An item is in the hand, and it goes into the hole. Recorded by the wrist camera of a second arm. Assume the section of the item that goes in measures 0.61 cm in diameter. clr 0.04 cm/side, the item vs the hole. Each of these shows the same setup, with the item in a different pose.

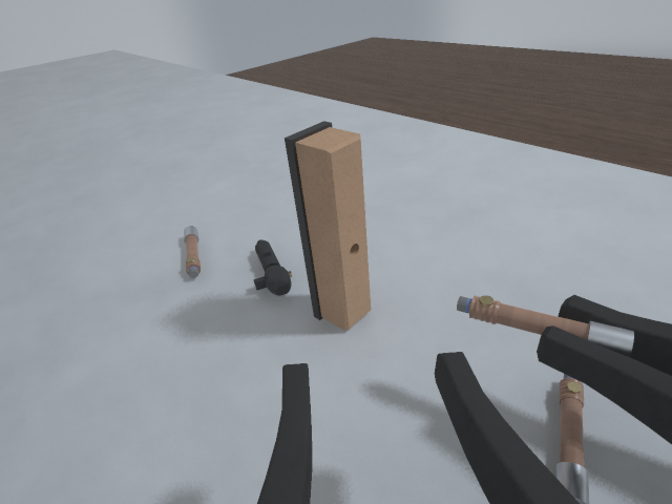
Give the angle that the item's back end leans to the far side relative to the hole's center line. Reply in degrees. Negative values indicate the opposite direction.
9
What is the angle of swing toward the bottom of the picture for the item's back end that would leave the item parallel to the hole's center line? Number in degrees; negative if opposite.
11
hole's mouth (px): [354, 250]
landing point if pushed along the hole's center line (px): [349, 254]

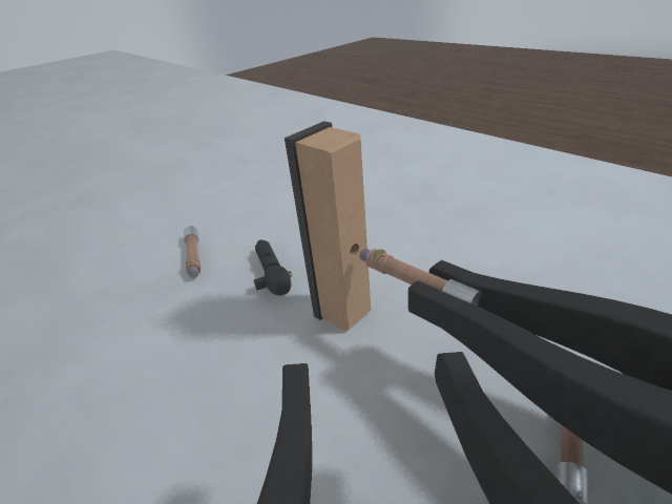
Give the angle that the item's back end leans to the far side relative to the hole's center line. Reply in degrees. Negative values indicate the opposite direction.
0
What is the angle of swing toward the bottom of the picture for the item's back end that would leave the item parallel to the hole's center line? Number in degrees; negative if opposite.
0
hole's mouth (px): [354, 250]
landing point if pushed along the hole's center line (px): [354, 250]

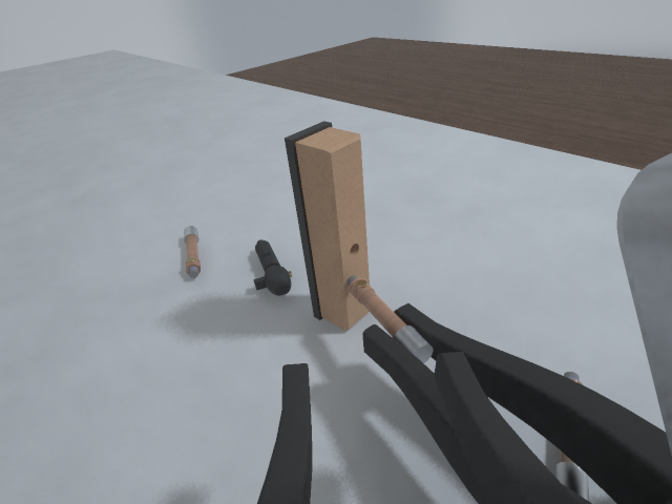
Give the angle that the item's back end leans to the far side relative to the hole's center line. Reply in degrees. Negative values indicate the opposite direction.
-15
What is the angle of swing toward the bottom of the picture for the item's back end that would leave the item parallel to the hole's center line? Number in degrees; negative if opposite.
-13
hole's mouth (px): [354, 250]
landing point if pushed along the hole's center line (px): [350, 279]

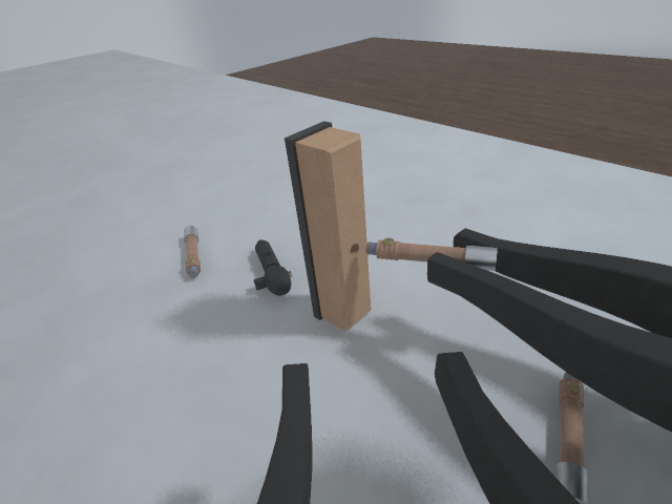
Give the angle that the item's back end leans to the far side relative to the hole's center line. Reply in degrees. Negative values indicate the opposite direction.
18
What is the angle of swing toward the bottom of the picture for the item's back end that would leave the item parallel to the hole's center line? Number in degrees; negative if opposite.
18
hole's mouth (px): [354, 250]
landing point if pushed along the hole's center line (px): [358, 244]

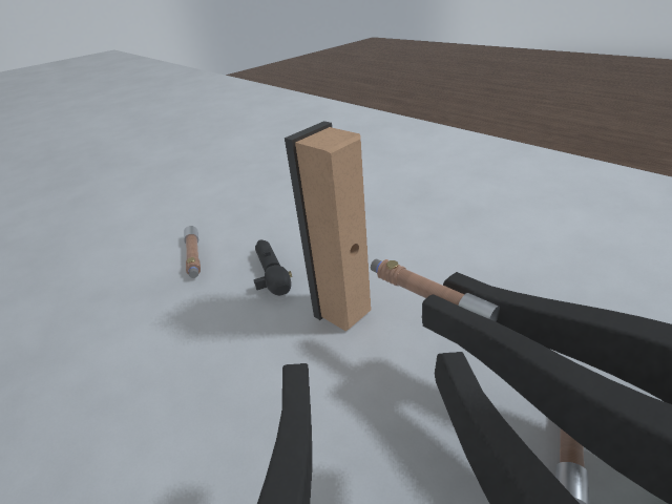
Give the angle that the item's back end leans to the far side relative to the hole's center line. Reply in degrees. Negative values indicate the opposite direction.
0
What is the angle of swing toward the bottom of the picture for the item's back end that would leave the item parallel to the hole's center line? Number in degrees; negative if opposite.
0
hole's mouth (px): [354, 250]
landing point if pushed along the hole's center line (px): [350, 253]

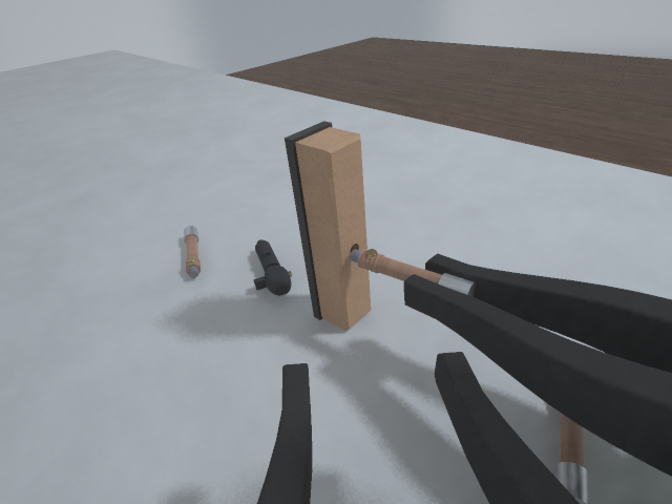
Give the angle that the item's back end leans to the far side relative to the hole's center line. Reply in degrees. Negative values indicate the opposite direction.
5
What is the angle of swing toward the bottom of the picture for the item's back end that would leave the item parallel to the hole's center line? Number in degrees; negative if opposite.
5
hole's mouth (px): [354, 250]
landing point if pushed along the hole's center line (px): [350, 253]
